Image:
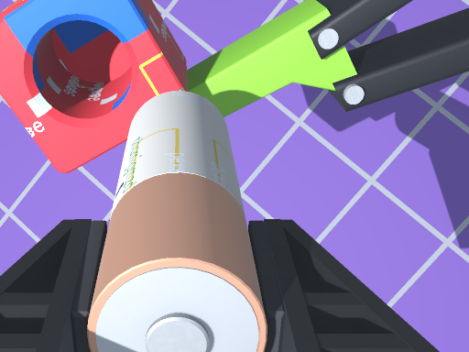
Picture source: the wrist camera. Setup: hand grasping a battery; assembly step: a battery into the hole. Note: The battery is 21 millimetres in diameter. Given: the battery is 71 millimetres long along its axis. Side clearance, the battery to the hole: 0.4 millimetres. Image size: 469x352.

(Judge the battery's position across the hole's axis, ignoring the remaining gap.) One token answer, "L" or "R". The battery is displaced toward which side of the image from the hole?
R
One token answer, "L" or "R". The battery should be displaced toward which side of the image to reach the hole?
L
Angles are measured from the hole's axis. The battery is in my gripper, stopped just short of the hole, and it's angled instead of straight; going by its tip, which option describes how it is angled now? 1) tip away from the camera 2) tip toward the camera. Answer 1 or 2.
1
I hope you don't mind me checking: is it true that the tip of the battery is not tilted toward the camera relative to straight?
Yes
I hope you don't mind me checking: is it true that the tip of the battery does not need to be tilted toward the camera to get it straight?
No
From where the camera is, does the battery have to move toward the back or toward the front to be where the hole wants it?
front
